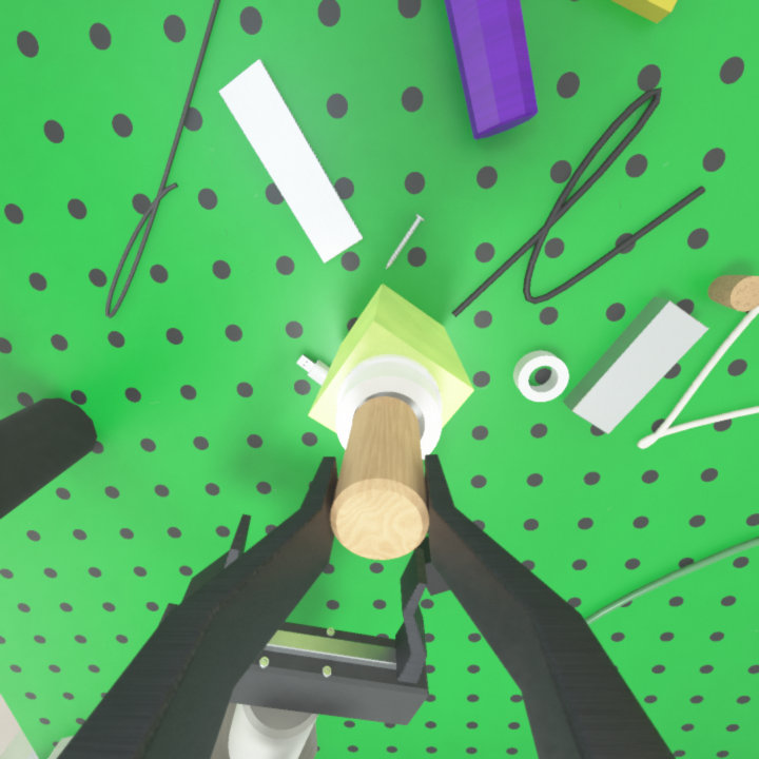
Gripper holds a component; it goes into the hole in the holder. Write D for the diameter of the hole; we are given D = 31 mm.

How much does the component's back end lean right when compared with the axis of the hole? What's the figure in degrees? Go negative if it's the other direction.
0

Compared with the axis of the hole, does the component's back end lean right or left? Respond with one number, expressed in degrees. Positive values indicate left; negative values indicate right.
0

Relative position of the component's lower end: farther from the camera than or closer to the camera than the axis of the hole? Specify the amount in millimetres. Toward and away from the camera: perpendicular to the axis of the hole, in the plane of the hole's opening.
0.6 mm closer

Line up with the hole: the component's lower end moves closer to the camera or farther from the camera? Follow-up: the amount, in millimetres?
0.6 mm farther

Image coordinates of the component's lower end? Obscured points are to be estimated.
(385, 425)

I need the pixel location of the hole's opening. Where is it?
(388, 425)

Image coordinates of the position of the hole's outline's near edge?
(390, 391)

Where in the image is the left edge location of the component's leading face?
(357, 423)

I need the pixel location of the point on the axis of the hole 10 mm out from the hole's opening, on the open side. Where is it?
(388, 437)

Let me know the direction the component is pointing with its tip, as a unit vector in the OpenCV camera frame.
[0.05, -0.34, 0.94]

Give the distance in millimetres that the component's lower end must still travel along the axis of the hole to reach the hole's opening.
1.2 mm

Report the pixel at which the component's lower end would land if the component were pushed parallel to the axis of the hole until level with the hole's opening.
(385, 423)

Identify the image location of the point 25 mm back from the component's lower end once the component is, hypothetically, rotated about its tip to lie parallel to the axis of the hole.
(383, 457)

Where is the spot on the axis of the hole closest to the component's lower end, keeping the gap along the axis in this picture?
(388, 426)
